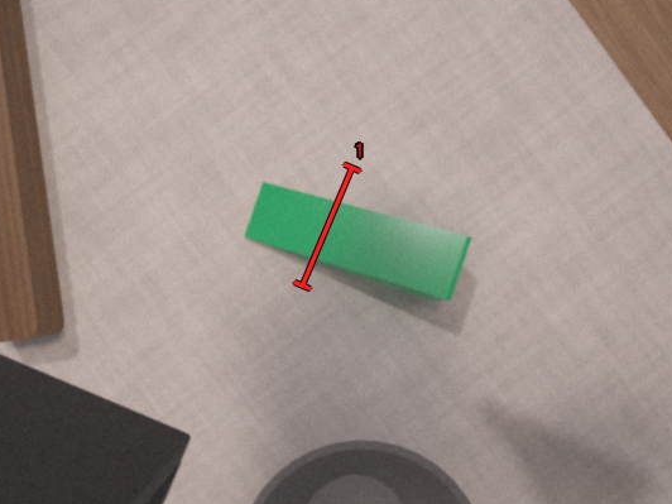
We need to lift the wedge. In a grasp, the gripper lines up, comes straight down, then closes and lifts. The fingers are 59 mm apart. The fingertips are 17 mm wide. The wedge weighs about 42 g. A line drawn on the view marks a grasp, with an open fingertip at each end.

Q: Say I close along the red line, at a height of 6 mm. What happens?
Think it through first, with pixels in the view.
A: Open fingertips: (302, 285) and (352, 167)
Way in: clear.
The fingers overlap it by 12 mm from their tips.
Width at the pads: 27 mm
Once gripped, the pads press on it head-on.
Weight: about 42 g
Center of mass: (376, 248), 24 mm horizontally from the middle of where it's gripped
The pads can hold that.
Answer: It's held firmly, and lifts cleanly.
